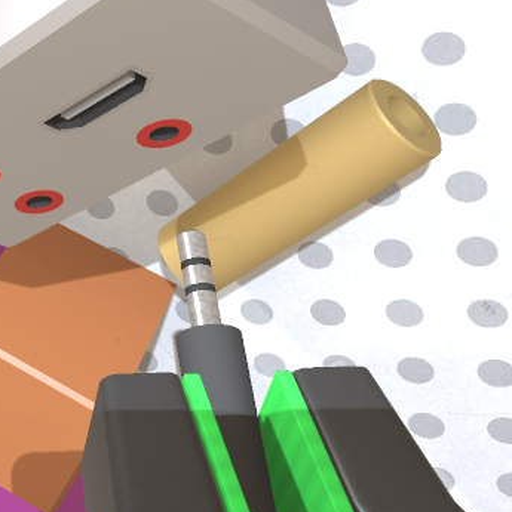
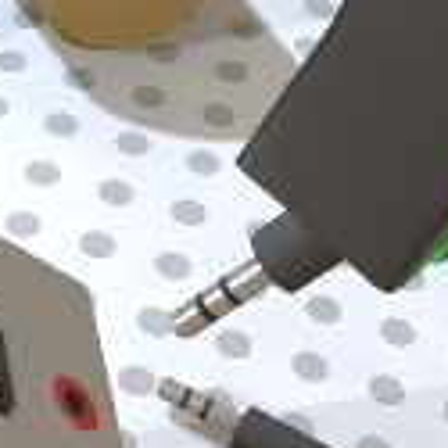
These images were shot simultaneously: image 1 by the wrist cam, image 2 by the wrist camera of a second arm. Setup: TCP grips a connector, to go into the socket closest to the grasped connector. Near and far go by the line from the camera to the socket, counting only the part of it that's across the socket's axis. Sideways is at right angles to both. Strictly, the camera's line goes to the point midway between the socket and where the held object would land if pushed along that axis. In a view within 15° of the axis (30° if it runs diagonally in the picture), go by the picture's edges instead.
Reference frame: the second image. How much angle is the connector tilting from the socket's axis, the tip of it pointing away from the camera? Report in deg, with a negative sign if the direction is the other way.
4
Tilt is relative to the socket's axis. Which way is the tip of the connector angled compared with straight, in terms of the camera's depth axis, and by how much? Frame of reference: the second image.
Away from the camera, 4°
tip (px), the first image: (190, 233)
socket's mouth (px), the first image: (164, 133)
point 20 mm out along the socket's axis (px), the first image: (196, 266)
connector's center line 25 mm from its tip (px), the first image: (223, 424)
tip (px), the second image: (177, 327)
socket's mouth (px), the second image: (75, 403)
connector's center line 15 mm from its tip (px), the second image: (282, 257)
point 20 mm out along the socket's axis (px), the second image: (211, 312)
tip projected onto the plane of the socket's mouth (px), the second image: (72, 398)
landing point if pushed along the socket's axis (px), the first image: (164, 131)
